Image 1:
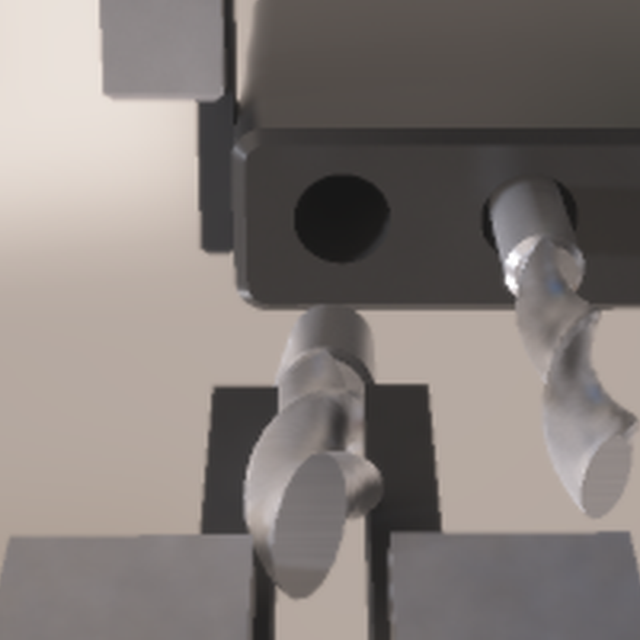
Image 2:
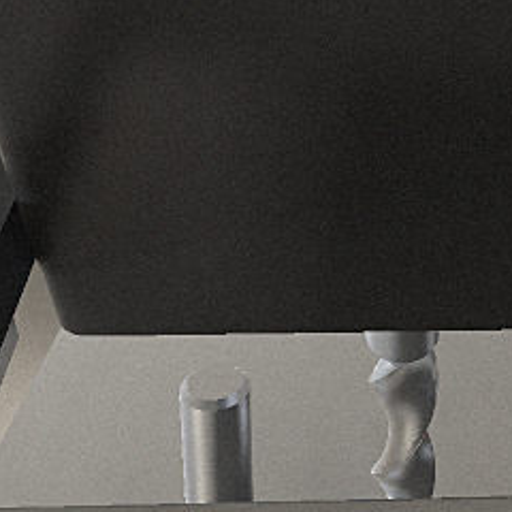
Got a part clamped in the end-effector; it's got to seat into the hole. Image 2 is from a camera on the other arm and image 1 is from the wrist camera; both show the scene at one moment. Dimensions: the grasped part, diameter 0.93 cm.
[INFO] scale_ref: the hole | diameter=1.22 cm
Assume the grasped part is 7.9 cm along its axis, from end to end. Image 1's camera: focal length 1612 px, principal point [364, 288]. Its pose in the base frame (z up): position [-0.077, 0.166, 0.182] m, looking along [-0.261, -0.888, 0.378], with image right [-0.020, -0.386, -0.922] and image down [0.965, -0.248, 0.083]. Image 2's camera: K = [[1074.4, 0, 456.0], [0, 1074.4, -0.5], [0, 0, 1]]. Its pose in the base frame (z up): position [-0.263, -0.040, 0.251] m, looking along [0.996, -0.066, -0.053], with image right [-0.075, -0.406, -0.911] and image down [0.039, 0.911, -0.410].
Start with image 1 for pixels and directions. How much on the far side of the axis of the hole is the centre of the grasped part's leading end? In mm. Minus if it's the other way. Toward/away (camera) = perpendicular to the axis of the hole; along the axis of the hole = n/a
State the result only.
2
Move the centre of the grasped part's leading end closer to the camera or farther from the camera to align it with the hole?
closer
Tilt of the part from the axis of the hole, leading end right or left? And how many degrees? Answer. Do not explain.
right, 1°
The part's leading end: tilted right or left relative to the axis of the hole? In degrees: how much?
right, 1°
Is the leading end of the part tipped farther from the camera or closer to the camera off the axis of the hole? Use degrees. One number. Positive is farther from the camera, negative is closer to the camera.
20
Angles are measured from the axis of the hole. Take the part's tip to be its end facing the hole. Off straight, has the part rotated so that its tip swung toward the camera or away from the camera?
Away from the camera
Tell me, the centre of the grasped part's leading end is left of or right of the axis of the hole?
left
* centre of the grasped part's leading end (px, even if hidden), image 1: [331, 344]
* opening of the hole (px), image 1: [342, 219]
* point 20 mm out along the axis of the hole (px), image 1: [344, 289]
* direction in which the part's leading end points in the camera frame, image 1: [0.00, -0.10, 0.99]
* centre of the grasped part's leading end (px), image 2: [214, 381]
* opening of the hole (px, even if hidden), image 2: [197, 256]
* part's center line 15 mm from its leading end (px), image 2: [218, 472]
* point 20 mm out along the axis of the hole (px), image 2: [216, 356]
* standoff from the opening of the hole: 29 mm
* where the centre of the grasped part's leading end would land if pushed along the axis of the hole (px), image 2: [186, 240]
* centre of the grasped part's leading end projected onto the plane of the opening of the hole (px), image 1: [329, 235]
